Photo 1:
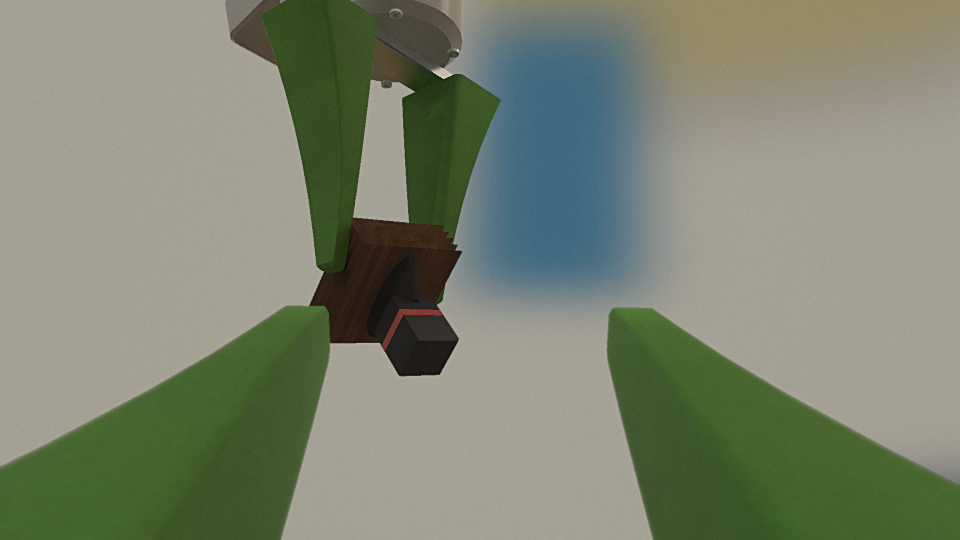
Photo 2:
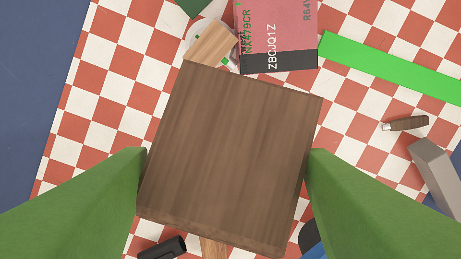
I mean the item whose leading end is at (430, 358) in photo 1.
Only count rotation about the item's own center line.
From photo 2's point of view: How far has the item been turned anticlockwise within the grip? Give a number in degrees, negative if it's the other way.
-16.5
